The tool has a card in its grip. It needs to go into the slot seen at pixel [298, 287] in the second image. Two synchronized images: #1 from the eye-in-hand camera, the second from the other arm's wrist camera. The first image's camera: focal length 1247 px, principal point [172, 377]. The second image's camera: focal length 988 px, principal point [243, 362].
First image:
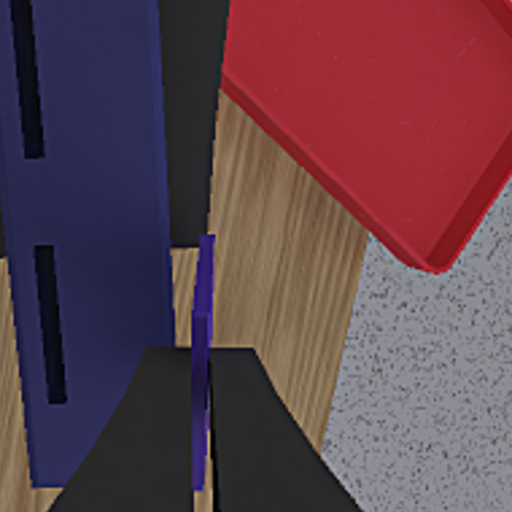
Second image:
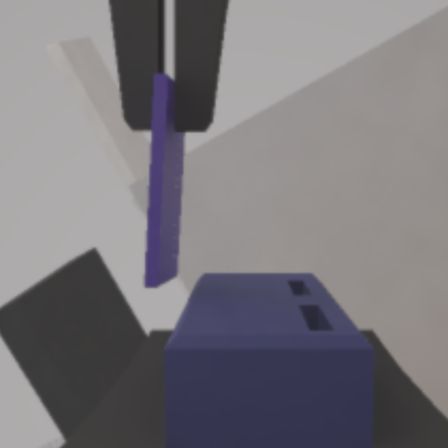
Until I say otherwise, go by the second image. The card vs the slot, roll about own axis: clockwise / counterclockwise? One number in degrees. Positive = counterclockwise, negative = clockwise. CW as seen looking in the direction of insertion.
-4
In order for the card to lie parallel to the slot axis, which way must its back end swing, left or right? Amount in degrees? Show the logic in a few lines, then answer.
Leading end at [161, 281]
30 mm back along its center line: [171, 96]
If it were straight, that would be at [159, 95]
The difference has a component of 12.1 px right
At about 6.22 px/mm, that's 12.1 / 6.22 = 1.9 mm
Its back end leans asin(1.9 / 30) = 4° that way, so its leading end points left
Final answer: left, 4 degrees
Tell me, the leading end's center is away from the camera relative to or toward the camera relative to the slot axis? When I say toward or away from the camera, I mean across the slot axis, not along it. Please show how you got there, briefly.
The second image: leading end at [161, 281], slot at [298, 287]
The first image: leading end at [205, 313], slot at [50, 326]
Let g be the gap along the axis, d the offset away from the second image's camera, and s the offset to the right in the second image
s ≈ -22.8 mm
In the second image it looks 0.7 mm out along the axis: 0.99 g + 0.1 d + 0.01 s = 0.7
In the first image it looks -7.0 mm out along the axis: 0.36 g + 0.89 d + 0.28 s = -7.0
Solving: g = 1.1 mm, d = -1.1 mm
Final answer: toward
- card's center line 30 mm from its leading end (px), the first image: [198, 399]
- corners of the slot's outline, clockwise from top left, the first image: [33, 245], [53, 244], [67, 403], [48, 404]
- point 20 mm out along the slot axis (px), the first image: [38, 379]
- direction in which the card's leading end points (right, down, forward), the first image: [0.05, -0.40, 0.91]
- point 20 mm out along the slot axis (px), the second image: [299, 165]
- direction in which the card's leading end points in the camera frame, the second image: [-0.06, 0.98, 0.16]
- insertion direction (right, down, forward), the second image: [0.00, 0.98, 0.18]
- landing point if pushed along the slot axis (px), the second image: [161, 287]
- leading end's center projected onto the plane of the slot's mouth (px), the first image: [205, 310]
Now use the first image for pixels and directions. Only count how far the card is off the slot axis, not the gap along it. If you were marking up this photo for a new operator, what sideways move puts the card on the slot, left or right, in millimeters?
Left, 22.4 mm
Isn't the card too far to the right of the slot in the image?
Yes
